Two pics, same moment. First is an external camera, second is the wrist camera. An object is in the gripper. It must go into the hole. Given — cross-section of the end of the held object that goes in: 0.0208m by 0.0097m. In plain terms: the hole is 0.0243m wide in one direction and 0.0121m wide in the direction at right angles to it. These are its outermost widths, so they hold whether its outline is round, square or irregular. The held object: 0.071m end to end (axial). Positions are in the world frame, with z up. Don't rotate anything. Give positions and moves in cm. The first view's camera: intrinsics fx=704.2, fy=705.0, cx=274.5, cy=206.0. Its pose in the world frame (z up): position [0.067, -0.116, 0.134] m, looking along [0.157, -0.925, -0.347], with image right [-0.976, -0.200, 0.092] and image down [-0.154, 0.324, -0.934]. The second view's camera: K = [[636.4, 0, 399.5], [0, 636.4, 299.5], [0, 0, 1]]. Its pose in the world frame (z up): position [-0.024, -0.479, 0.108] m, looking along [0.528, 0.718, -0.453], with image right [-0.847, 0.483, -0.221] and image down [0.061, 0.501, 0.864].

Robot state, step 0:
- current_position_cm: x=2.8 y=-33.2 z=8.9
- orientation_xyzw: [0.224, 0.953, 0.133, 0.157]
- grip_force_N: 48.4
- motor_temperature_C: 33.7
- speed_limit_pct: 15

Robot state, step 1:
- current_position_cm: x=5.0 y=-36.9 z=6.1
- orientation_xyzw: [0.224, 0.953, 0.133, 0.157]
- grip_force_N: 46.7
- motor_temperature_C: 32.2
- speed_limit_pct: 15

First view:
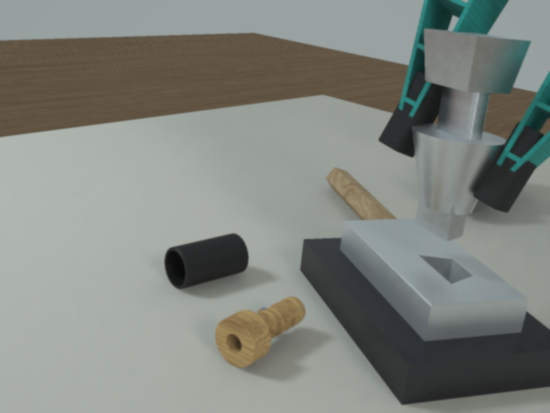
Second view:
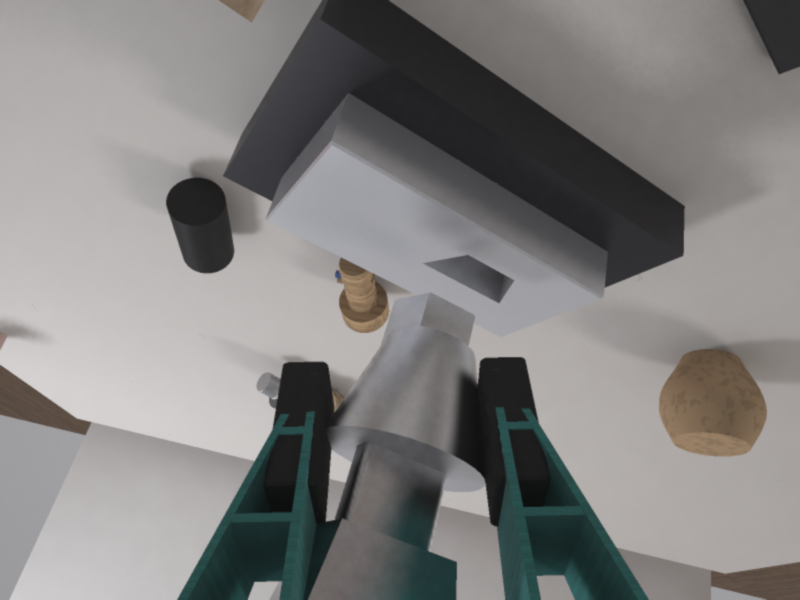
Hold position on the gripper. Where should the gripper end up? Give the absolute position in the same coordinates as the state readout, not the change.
x=5.0 y=-36.9 z=6.1
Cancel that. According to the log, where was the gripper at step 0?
x=2.8 y=-33.2 z=8.9
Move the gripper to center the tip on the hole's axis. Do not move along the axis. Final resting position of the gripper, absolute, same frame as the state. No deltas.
x=4.5 y=-36.4 z=6.1
